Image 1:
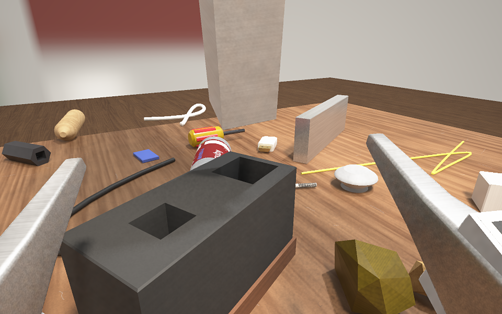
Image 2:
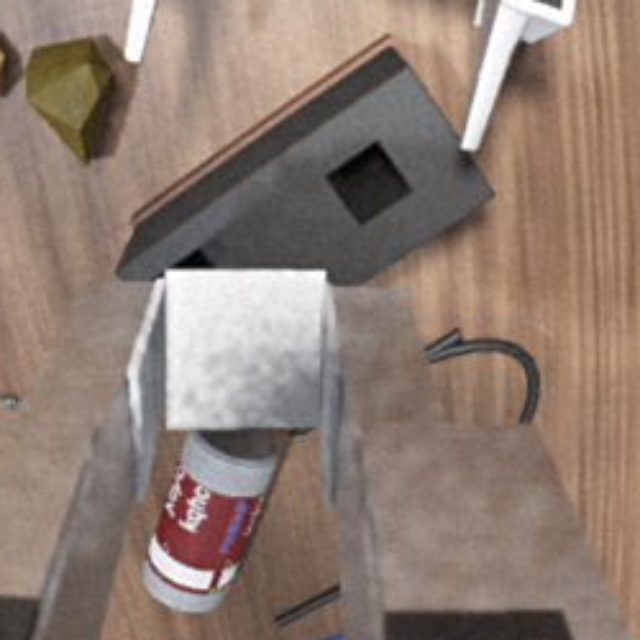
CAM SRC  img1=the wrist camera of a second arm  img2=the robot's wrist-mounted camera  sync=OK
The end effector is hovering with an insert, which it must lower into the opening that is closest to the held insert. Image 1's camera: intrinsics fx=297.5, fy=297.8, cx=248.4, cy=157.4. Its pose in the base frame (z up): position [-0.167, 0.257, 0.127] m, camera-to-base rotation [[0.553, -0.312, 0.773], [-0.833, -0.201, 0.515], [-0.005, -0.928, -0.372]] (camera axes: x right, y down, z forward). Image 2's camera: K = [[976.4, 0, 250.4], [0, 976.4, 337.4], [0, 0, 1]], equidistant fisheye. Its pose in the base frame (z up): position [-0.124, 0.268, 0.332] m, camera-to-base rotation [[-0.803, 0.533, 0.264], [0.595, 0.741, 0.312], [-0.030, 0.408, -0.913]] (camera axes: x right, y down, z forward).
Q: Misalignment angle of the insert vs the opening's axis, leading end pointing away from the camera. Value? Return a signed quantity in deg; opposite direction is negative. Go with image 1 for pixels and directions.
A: 21

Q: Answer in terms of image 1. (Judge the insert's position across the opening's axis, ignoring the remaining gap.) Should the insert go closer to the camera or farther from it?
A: Farther

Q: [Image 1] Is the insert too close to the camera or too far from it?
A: Too close

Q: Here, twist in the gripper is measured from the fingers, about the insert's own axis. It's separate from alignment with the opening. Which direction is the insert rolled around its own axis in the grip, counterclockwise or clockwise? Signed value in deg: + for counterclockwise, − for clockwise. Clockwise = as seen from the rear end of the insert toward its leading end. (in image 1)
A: 1
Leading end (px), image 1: (241, 110)
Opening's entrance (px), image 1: (245, 169)
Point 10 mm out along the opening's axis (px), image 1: (245, 152)
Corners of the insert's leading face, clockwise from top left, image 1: (211, 102), (256, 94), (273, 119), (224, 130)
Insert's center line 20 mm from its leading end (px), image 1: (240, 72)
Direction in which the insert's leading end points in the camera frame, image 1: [0.00, 0.73, 0.68]
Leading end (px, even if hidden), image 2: (213, 317)
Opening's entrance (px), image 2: (207, 294)
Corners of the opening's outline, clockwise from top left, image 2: (144, 285), (215, 235), (269, 303), (199, 351)
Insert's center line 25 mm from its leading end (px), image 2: (218, 323)
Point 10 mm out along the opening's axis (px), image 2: (204, 307)
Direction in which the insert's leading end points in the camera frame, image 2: [-0.09, -0.07, 0.99]
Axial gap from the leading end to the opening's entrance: 34 mm
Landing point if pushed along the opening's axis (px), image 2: (220, 272)
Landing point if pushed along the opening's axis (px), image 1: (242, 175)
